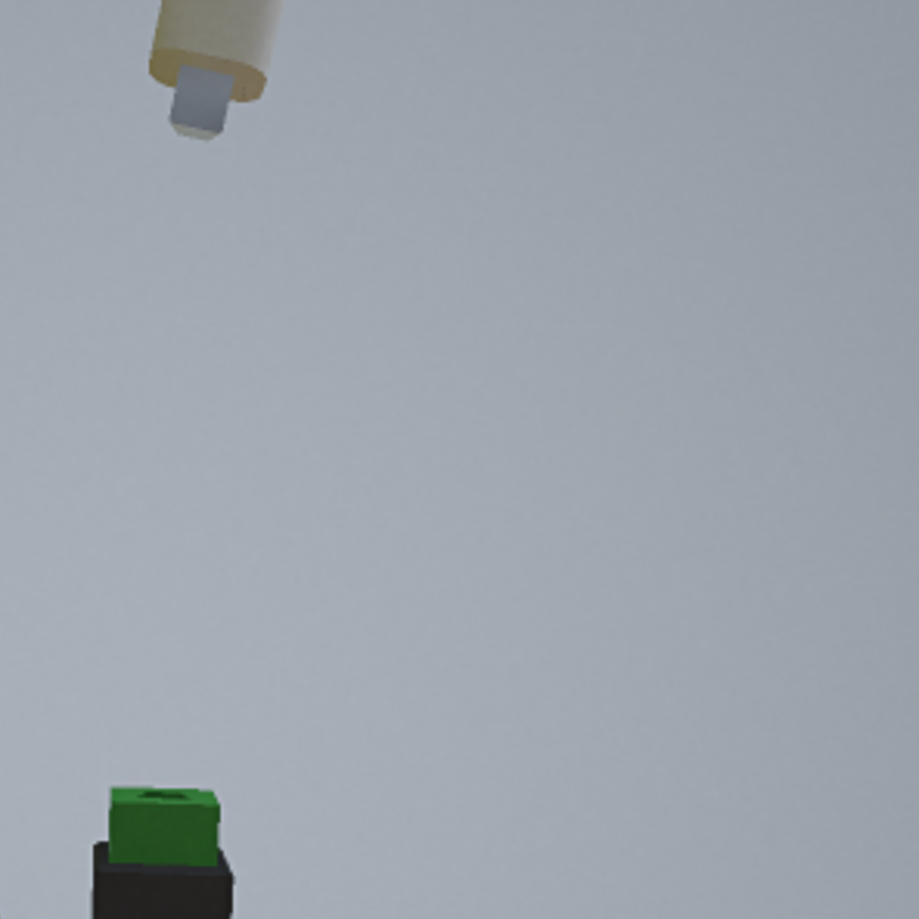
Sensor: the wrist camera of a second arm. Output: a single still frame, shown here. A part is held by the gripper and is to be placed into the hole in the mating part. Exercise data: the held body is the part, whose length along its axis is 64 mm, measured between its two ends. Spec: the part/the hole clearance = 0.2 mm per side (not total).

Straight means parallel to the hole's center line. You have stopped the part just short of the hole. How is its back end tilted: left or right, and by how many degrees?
Right, 11°

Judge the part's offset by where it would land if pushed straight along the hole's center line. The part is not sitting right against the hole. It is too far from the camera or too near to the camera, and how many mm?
Too far from the camera, by 3 mm.

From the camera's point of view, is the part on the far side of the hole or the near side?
The far side

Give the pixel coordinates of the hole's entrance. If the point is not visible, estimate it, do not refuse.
(163, 795)

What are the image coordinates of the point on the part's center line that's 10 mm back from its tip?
(218, 21)

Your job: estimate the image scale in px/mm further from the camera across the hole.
1.8

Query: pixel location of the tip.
(194, 133)

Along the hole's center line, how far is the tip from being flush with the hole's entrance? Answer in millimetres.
64 mm

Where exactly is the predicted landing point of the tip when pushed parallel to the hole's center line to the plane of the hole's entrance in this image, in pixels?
(165, 790)

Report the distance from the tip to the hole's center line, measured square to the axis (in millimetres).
3 mm
